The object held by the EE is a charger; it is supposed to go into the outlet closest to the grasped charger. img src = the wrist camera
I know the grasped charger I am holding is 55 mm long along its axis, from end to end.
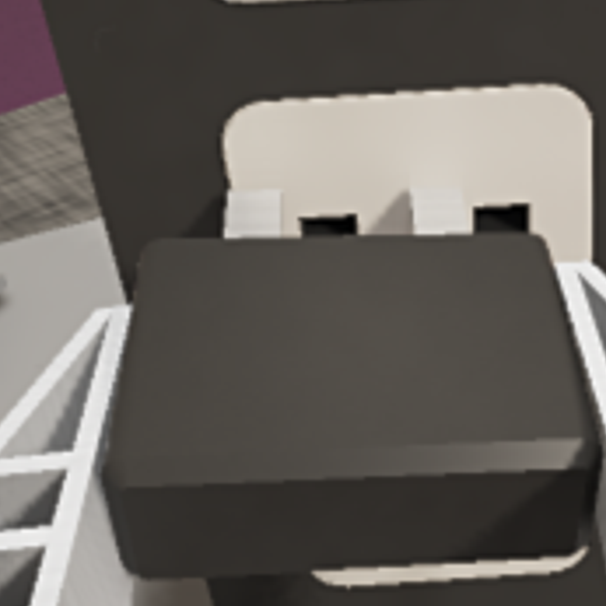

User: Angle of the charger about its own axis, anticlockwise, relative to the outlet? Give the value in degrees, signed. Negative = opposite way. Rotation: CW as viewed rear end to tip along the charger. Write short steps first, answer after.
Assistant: Across its tip, its midline runs from (230, 202) to (459, 199)
Matched to the outlet, that would run from (231, 211) to (459, 190)
So it's rolled about 5° clockwise
So: -5
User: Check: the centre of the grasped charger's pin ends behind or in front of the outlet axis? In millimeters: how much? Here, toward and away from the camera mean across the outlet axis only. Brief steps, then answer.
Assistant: Tip at (346, 200), outlet at (416, 227)
Gap along the axis ≈ 1.1 mm
Pushed straight in, it lands at (346, 196)
Its miss has a component of 27.5 px toward the viewer
Scale that way ≈ 6.97 px/mm
Offset = 27.5 / 6.97 = 3.9 mm
So: 3.9 mm in front
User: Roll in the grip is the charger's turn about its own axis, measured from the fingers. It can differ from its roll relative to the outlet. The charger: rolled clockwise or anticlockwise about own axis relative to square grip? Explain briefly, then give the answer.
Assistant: Across its tip, its midline runs from (230, 202) to (459, 199)
Square in the fingers, that would run from (231, 211) to (459, 190)
So it's rolled about 5° clockwise
So: Clockwise
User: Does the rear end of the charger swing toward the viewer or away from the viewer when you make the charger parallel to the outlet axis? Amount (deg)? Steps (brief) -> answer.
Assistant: Tip at (346, 200)
50 mm back along its center line: (359, 488)
If it were straight, that would be at (323, 469)
The difference has a component of 19.8 px away from the viewer
At about 8.04 px/mm, that's 19.8 / 8.04 = 2.5 mm
Its rear end leans asin(2.5 / 50) = 3° that way, so its tip points toward the viewer
So: 3 degrees toward
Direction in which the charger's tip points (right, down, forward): [-0.12, -0.66, 0.74]
